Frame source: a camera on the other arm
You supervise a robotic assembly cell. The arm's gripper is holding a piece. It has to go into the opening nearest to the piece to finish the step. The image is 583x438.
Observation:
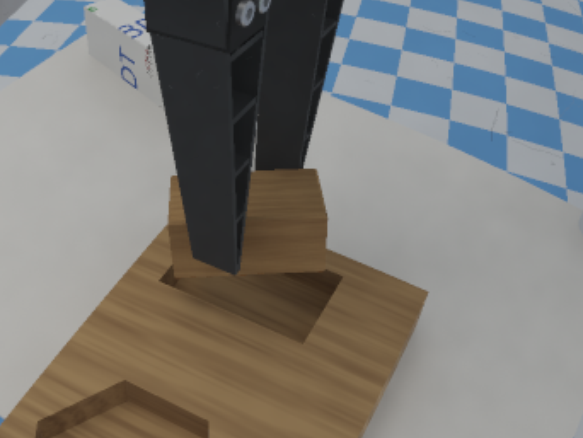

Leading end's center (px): [248, 249]
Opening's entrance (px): [252, 278]
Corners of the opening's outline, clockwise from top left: [207, 221], [343, 276], [302, 344], [158, 281]
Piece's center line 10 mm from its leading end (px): [247, 225]
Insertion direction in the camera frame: [0.01, 0.55, 0.83]
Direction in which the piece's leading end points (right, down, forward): [0.08, 0.65, 0.75]
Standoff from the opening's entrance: 16.5 mm
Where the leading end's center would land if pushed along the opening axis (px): [245, 283]
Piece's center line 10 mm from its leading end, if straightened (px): [249, 228]

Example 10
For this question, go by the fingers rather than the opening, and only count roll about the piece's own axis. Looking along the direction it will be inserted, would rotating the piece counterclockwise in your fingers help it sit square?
No

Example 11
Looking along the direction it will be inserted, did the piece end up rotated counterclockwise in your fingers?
Yes

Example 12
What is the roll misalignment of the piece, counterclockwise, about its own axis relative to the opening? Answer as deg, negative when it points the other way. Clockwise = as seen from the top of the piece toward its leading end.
30

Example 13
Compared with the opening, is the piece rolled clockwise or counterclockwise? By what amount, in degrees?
30° counterclockwise

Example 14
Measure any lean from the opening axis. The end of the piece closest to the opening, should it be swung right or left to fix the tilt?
It should be swung left.

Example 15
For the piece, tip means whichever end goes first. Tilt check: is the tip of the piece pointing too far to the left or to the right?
right

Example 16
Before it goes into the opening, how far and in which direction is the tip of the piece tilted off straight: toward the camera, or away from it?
7° toward the camera

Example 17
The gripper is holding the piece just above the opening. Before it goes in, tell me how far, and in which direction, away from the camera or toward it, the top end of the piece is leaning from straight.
7 degrees, away from the camera

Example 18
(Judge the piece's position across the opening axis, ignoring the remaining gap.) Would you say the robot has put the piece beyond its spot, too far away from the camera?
No

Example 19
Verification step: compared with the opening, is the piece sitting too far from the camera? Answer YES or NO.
NO

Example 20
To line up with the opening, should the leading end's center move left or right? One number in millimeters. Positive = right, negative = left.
2.1

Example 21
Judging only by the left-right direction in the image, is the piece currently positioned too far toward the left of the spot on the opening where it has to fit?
Yes
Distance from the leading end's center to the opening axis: 3.2 mm
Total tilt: 8°
